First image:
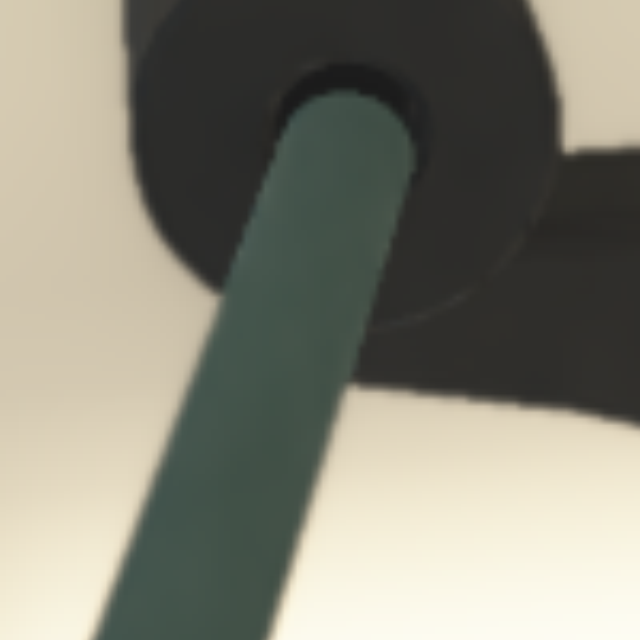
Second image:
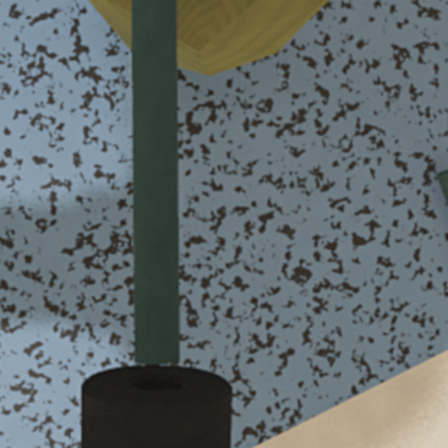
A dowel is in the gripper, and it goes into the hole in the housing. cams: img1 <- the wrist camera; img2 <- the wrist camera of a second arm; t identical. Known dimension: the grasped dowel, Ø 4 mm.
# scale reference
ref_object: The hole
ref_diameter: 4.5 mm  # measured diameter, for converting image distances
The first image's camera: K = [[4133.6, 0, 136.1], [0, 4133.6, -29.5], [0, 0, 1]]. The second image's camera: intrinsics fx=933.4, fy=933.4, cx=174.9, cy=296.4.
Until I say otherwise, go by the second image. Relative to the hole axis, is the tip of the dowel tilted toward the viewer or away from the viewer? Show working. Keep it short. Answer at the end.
If it were straight, the dowel would be seen about 76° from end-on
It's seen about 87° from end-on
Its back end leans 87 - 76 = 11° away from the viewer, so its tip points toward the viewer
Final answer: toward
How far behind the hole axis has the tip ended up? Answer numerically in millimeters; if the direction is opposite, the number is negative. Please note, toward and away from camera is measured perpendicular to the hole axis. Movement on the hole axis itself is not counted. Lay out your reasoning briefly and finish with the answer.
The second image: tip at (157, 362), hole at (157, 382)
The first image: tip at (346, 155), hole at (346, 136)
Let g be the gap along the axis, d the offset away from the second image's camera, and s the offset to the right in the second image
s ≈ 0.0 mm
In the second image it looks 1.7 mm out along the axis: 0.96 g + 0.27 d = 1.7
In the first image it looks -0.1 mm across the axis (right is positive): -0.98 d + 0.21 s = -0.1
Solving: g = 1.7 mm, d = 0.1 mm
Final answer: 0.1
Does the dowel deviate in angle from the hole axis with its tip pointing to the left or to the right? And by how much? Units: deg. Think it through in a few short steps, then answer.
Tip at (157, 362)
30 mm back along its center line: (154, 22)
If it were straight, that would be at (162, 8)
The difference has a component of 8.8 px to the left
At about 11.74 px/mm, that's 8.8 / 11.74 = 0.7 mm
Its back end leans asin(0.7 / 30) = 1° that way, so its tip points to the right
Final answer: 1 degree right
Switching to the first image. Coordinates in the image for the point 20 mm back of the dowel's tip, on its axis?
(252, 431)
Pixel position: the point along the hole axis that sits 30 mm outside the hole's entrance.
(433, 557)
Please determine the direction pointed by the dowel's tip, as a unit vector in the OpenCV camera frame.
[0.17, -0.31, 0.94]
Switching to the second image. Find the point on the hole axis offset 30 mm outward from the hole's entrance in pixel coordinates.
(162, 29)
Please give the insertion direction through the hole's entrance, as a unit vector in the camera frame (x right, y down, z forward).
[-0.02, 0.98, 0.18]
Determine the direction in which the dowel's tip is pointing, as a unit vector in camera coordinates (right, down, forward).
[0.01, 1.00, -0.01]
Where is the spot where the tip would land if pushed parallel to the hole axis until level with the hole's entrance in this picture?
(156, 381)
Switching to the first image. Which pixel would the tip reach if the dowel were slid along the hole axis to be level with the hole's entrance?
(342, 136)
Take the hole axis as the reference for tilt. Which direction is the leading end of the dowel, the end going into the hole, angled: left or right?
right
